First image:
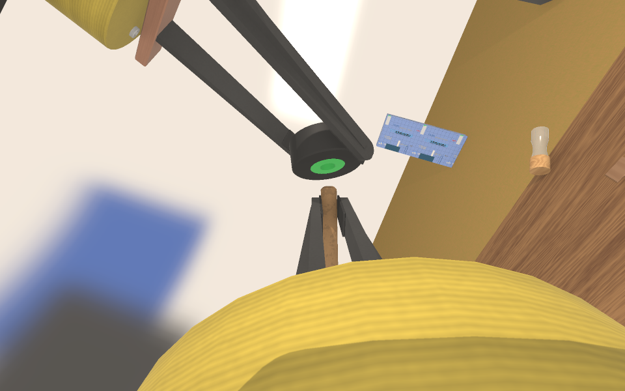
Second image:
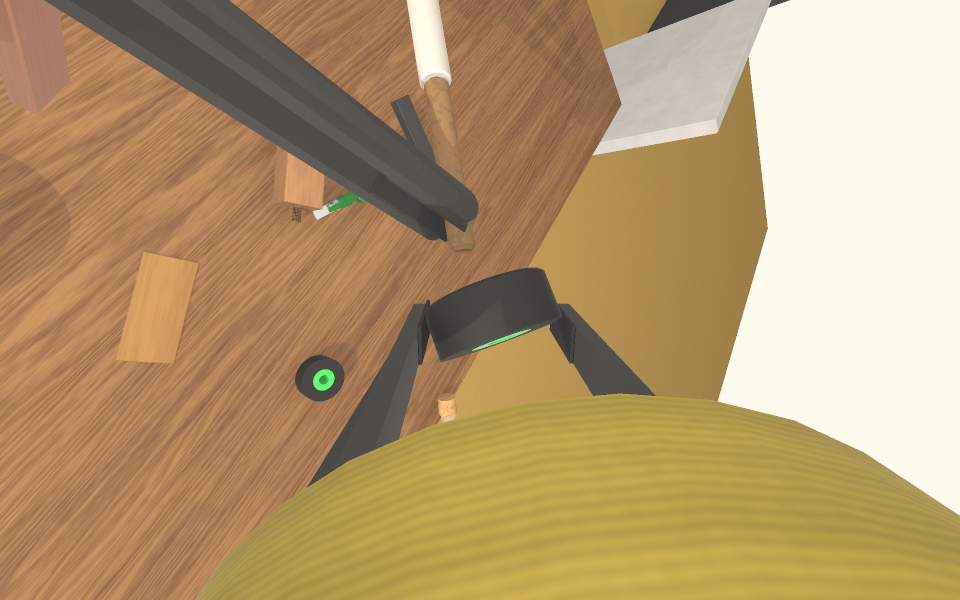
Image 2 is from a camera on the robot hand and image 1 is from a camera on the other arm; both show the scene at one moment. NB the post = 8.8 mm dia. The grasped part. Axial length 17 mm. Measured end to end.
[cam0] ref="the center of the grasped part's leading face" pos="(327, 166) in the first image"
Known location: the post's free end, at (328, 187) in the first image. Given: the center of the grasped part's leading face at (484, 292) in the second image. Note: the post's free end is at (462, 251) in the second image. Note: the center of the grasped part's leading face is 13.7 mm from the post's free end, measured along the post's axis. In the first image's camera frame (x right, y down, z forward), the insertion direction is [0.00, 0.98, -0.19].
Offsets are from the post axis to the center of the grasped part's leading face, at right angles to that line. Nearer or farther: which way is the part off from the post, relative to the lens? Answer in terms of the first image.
Farther
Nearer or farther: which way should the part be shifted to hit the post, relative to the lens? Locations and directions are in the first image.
Nearer
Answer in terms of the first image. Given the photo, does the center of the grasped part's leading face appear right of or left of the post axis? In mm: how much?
left, 0.4 mm
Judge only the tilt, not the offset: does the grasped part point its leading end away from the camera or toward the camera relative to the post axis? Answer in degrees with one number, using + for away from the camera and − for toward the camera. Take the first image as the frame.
-6
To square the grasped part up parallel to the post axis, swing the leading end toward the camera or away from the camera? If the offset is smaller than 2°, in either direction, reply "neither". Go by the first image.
away
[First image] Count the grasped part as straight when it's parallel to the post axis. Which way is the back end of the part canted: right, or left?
It's canted left.
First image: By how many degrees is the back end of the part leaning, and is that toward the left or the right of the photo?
8°, toward the left.
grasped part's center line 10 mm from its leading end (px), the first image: (325, 151)
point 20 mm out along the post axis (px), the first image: (328, 152)
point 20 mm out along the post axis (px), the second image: (472, 311)
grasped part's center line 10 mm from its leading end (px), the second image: (494, 320)
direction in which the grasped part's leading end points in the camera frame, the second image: [-0.34, -0.93, 0.16]
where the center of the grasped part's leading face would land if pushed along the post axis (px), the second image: (477, 252)
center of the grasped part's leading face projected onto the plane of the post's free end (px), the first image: (328, 189)
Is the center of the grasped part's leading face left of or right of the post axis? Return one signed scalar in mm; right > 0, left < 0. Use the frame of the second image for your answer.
4.7
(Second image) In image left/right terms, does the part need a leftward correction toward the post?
Yes
